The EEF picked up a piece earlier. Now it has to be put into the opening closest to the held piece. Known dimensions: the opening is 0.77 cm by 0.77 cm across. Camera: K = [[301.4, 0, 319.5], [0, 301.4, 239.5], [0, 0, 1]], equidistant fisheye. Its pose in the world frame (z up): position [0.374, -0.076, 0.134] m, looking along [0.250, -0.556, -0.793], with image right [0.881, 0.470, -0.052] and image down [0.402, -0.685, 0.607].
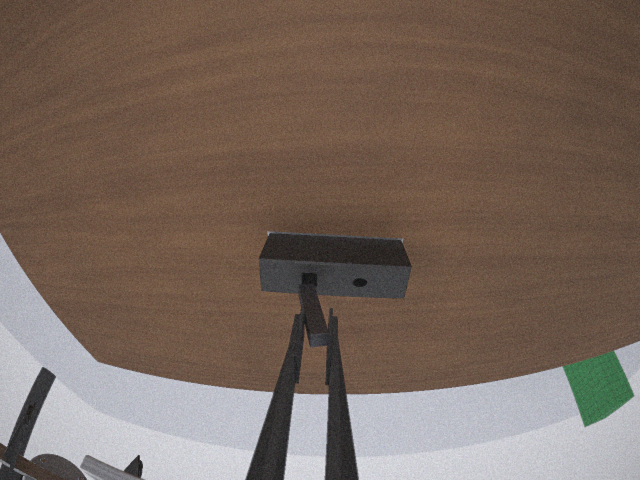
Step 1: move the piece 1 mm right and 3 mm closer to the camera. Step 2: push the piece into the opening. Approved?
No. Swing the piece's rear end 13 degrees left and 2 degrees farther from the camera, pivoting on its tip. Then make that move, and slide it straight in.
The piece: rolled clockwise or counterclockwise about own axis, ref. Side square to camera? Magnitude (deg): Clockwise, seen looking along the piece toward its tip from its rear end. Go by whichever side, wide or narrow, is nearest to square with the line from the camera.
Clockwise, 12 degrees
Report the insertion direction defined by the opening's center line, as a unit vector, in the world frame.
[0.08, -0.16, -0.98]
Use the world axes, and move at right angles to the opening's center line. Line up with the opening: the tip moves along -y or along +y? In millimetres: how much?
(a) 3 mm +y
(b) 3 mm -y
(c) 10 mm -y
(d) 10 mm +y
a
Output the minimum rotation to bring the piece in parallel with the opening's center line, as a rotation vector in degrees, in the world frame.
[7, -11, 2]
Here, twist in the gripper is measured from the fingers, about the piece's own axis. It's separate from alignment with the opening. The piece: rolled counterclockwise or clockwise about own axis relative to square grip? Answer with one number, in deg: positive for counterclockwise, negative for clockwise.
0
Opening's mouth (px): [309, 280]
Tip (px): [306, 289]
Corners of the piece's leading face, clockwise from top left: [298, 284], [313, 283], [313, 295], [298, 296]
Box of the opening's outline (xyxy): [301, 273, 317, 286]
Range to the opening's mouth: 14.8 cm
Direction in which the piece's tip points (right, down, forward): [-0.19, -0.45, 0.87]
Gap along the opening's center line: 4 mm
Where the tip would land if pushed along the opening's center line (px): [306, 285]
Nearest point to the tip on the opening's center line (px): [308, 284]
